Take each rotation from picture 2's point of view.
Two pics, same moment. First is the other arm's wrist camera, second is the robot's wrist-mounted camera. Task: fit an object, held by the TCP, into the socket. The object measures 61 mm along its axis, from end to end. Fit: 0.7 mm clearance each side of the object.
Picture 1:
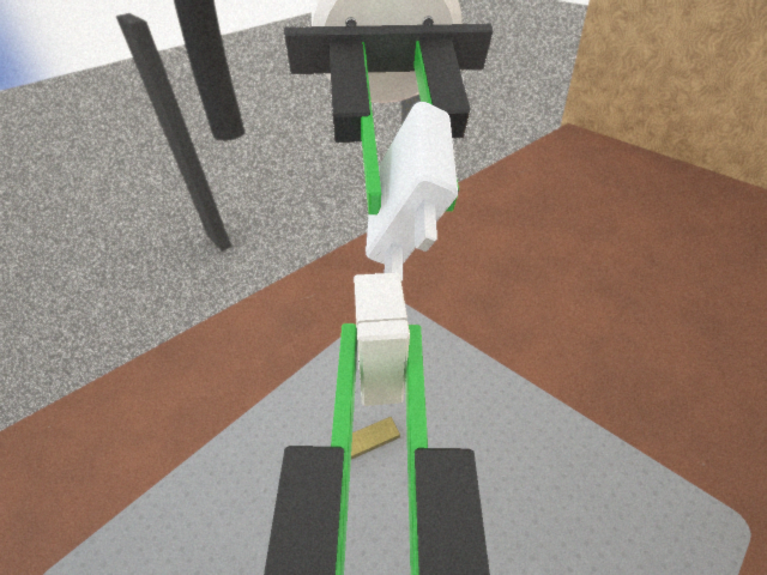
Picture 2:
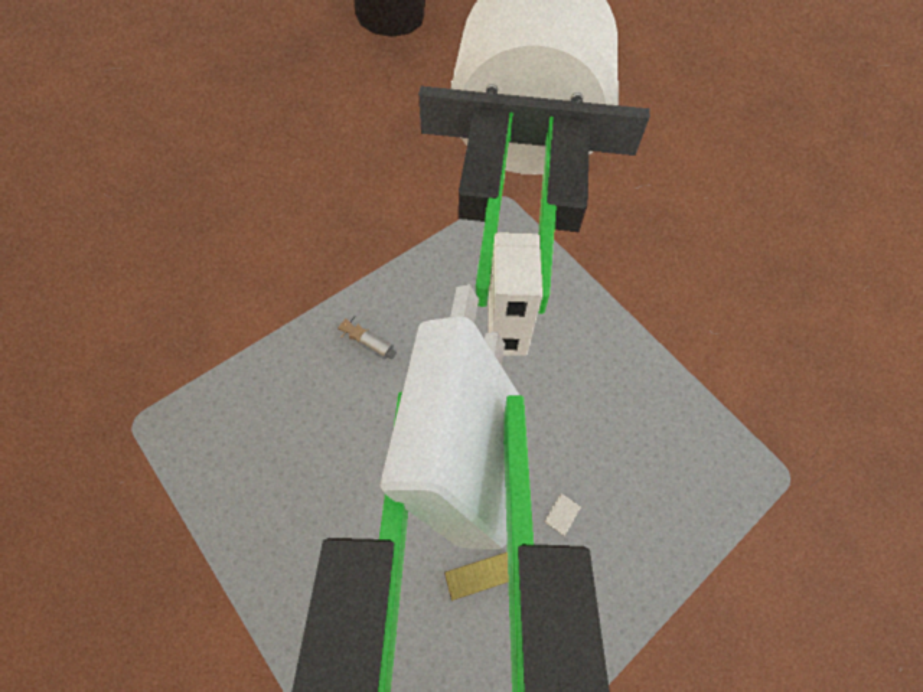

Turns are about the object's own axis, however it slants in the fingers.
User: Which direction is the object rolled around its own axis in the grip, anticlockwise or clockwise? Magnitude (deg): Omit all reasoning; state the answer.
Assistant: Anticlockwise, 24°

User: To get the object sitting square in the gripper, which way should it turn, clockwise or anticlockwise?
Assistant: Clockwise
